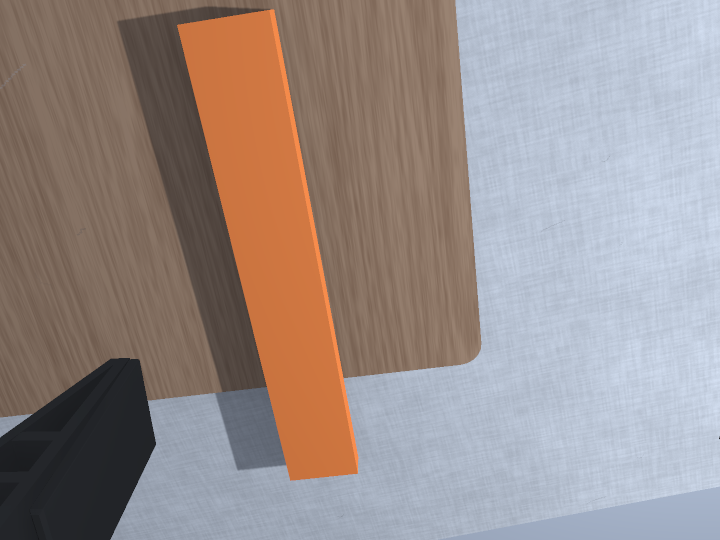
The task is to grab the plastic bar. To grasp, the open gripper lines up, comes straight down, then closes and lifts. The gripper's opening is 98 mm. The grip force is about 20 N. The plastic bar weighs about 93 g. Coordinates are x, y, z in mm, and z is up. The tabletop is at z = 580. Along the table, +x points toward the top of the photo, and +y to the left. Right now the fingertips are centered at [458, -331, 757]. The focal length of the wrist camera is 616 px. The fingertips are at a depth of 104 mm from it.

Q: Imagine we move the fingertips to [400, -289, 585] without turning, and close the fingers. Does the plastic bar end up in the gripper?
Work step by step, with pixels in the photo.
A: Open fingertips: [196, 283] and [407, 280]
Their height above the table: 5 mm
Way in: clear.
The fingers overlap it by 8 mm from their tips.
Width at the pads: 38 mm
Once gripped, the pads press on it about 5° from head-on.
Weight: about 93 g
Center of mass: [283, 278], 3 mm horizontally from the middle of where it's gripped
The pads can hold that.
Answer: Yes
